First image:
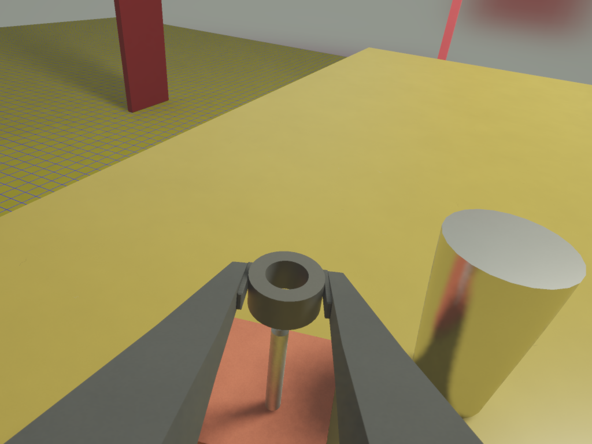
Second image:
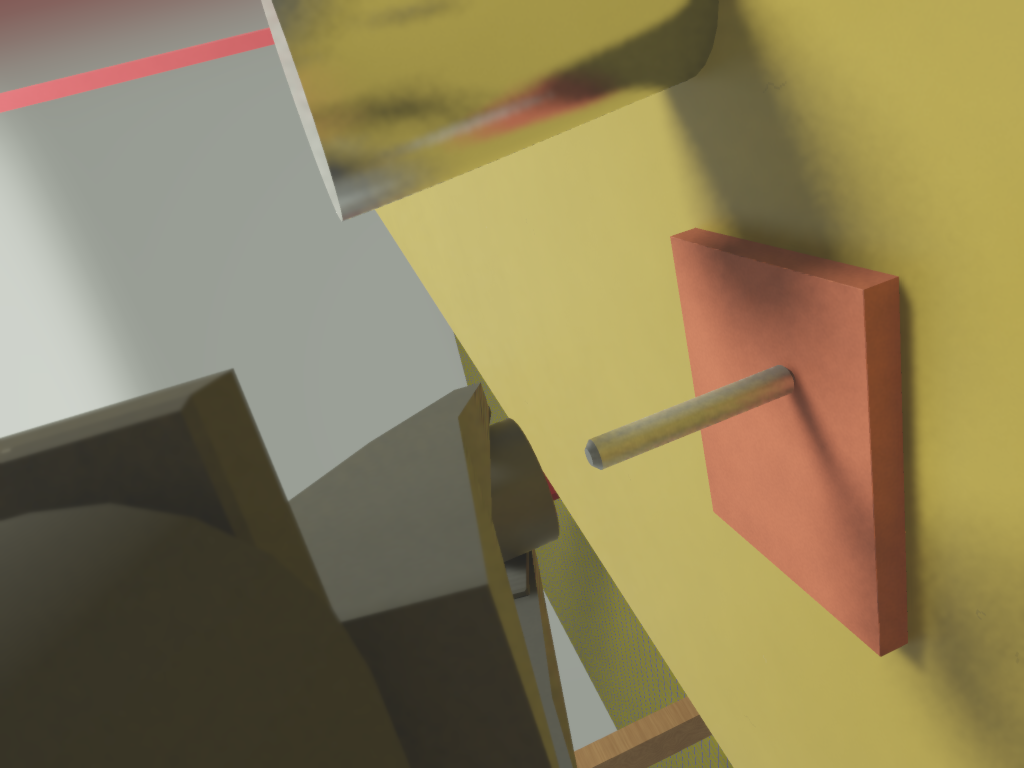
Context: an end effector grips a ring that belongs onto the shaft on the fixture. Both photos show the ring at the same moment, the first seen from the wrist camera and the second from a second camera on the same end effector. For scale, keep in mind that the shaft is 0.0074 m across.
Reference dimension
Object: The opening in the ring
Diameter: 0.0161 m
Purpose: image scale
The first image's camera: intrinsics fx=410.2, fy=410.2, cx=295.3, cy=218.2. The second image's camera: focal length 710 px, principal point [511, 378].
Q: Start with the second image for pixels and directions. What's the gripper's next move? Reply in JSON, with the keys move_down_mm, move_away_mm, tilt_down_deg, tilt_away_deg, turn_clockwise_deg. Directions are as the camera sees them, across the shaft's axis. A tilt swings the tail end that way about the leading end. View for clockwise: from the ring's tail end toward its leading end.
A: {"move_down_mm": 0.3, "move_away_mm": 0.5, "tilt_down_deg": 0, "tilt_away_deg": 0, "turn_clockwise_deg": 0}
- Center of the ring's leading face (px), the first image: [284, 302]
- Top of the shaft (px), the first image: [280, 326]
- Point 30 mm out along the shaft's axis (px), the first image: [286, 269]
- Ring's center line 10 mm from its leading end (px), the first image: [286, 283]
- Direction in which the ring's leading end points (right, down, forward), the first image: [-0.09, 0.84, 0.53]
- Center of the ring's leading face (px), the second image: [532, 477]
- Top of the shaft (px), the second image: [588, 457]
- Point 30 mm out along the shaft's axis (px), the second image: [463, 507]
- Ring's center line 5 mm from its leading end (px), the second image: [511, 486]
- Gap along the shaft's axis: 13.7 mm
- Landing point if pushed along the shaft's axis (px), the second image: [588, 455]
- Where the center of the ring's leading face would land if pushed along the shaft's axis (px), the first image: [281, 327]
